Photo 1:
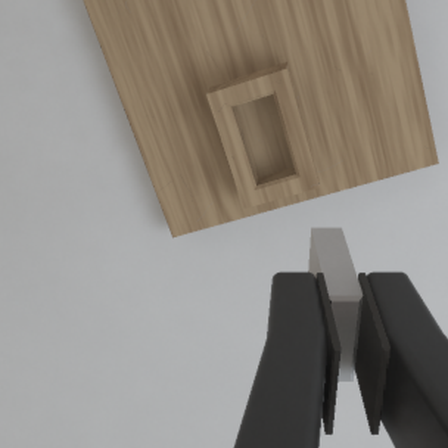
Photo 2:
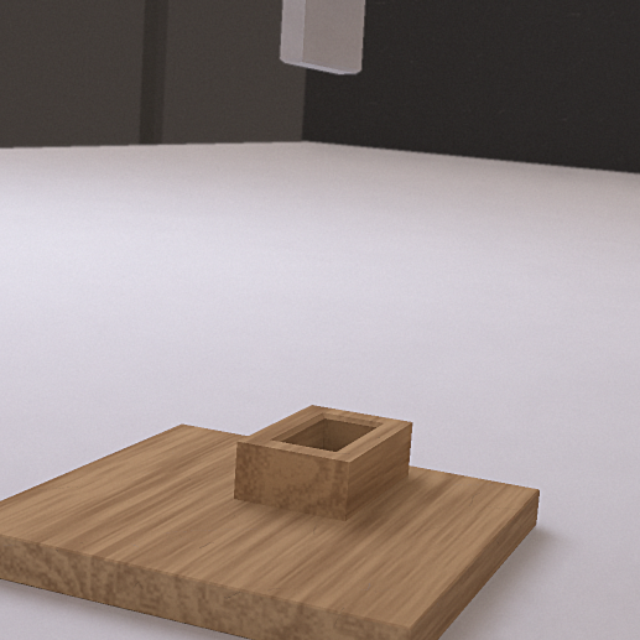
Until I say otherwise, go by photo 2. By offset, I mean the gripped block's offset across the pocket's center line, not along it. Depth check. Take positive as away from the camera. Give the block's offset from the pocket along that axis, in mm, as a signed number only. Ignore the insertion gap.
+16
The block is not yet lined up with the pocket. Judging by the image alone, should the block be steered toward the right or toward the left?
Toward the right
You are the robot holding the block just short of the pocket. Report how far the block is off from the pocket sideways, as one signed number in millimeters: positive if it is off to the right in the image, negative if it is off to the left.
-7 mm
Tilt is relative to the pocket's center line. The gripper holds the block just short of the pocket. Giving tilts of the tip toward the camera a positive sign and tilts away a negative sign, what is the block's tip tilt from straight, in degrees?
+6°
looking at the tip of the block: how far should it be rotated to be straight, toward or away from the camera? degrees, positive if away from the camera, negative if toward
+6°
